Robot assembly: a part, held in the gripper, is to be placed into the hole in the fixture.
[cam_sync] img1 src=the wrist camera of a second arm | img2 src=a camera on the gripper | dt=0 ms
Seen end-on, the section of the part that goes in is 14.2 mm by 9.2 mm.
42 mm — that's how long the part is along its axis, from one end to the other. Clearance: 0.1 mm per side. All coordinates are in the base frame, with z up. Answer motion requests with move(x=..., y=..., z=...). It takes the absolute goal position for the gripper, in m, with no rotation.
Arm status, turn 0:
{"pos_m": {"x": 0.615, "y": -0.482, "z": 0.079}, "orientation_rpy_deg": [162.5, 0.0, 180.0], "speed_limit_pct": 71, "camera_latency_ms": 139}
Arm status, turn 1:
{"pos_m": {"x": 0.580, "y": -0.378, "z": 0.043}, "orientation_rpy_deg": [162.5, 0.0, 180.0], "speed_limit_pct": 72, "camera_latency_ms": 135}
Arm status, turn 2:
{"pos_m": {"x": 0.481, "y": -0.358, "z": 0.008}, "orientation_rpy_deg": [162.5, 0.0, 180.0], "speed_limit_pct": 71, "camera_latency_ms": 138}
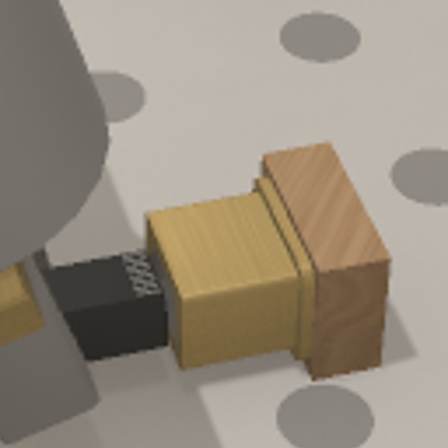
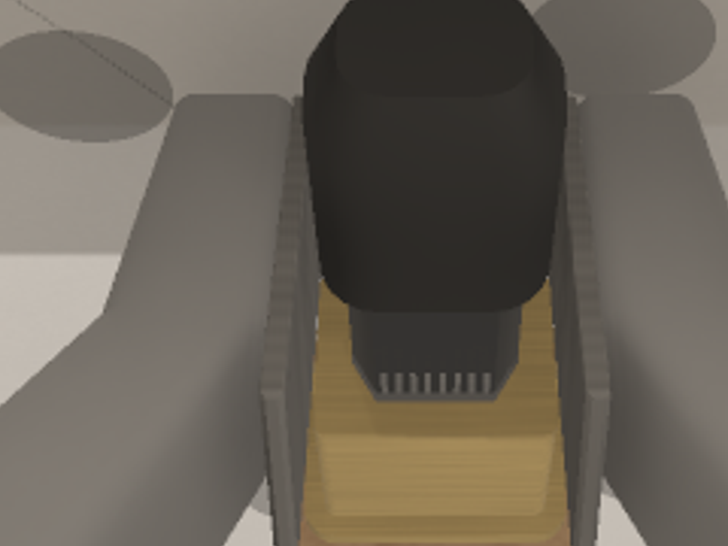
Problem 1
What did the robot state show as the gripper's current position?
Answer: {"x": 0.481, "y": -0.358, "z": 0.008}

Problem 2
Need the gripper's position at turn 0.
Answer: {"x": 0.615, "y": -0.482, "z": 0.079}

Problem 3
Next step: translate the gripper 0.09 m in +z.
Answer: move(x=0.481, y=-0.358, z=0.098)
